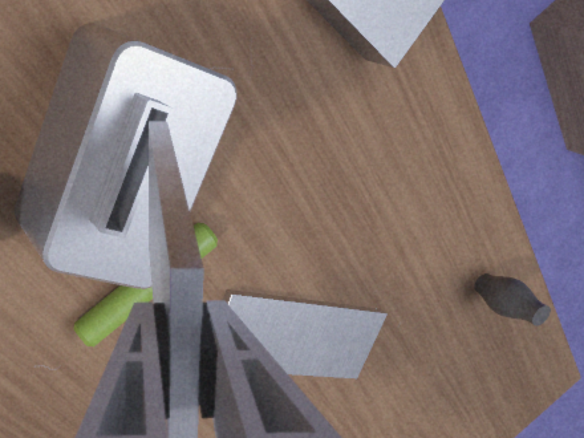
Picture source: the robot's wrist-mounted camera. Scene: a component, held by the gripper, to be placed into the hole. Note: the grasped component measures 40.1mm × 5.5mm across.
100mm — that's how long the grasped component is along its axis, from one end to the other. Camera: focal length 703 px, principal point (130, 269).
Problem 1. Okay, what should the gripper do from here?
Tilt the component's tail end 21° to the right, pivoting on its tip. Roll it 23° clockwise, as seen from its tail end. Move the component 1.7 mm to the left and 0.9 mm toward the top of the picture. Then slide it straight in.

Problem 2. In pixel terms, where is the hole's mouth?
(136, 171)

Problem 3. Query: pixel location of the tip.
(157, 186)

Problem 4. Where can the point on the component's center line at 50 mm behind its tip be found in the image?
(167, 255)

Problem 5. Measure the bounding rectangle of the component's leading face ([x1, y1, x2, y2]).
[148, 121, 167, 247]

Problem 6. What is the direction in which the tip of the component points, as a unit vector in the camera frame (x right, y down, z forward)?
[-0.01, -0.43, 0.90]

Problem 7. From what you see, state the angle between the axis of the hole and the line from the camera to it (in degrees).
29°

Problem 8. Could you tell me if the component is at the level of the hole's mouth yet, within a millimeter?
no

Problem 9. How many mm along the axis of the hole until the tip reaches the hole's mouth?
12.7 mm

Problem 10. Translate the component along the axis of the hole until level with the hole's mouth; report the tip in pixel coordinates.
(141, 173)
